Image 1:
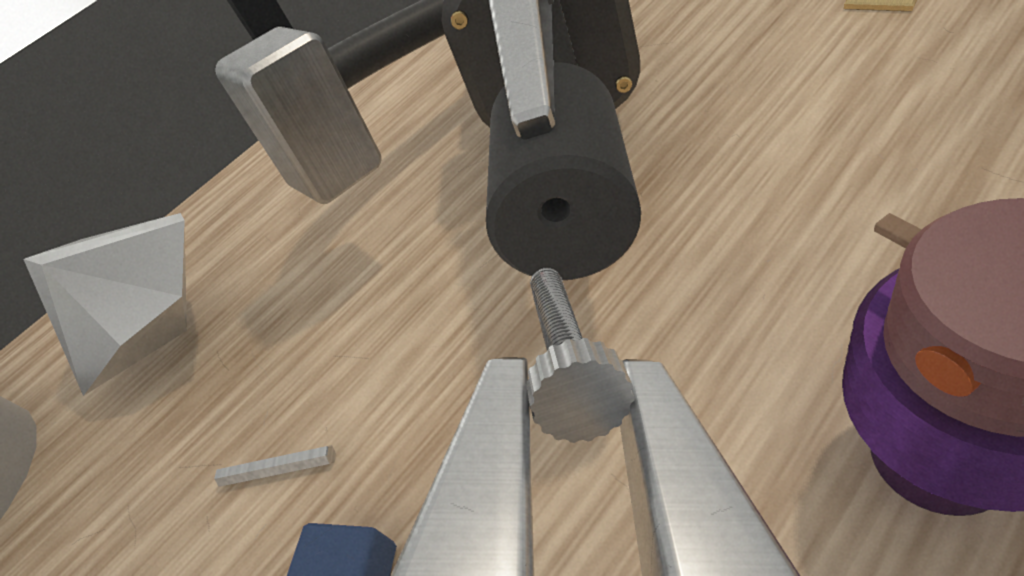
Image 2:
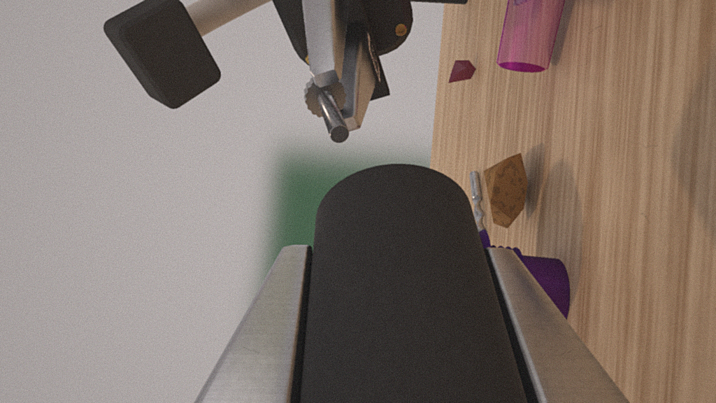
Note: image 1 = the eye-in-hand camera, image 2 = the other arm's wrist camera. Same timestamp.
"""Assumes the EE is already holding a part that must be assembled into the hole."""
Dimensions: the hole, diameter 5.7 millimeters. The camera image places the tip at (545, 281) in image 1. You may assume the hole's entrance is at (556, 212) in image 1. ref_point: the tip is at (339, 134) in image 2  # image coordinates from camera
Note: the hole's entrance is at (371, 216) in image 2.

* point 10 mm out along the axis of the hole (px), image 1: (559, 245)
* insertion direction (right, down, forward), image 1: [0.00, -0.68, 0.73]
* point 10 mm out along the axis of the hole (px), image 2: (370, 184)
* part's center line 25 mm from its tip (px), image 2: (325, 97)
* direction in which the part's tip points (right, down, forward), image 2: [0.20, 0.55, -0.81]
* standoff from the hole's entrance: 26.8 mm
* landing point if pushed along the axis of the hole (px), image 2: (336, 212)
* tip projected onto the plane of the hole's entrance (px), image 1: (539, 184)
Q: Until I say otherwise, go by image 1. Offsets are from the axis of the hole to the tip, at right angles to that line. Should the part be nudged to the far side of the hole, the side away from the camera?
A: Yes
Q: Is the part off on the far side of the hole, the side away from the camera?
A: No
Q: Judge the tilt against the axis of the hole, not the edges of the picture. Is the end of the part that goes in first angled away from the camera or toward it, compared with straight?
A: away
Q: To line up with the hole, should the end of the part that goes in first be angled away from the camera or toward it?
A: toward
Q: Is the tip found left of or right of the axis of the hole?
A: left
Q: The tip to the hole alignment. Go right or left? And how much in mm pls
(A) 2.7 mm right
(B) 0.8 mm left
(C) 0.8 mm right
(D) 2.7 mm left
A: A
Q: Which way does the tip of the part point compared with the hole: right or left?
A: Left
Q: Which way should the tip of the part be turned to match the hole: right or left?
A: Right
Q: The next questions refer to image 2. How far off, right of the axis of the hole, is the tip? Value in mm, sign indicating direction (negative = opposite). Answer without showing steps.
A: -7.0
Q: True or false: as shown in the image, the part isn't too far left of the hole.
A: False
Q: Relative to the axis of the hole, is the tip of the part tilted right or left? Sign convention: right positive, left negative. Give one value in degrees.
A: 11
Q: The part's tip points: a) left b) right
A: b
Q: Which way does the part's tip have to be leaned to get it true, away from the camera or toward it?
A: Away
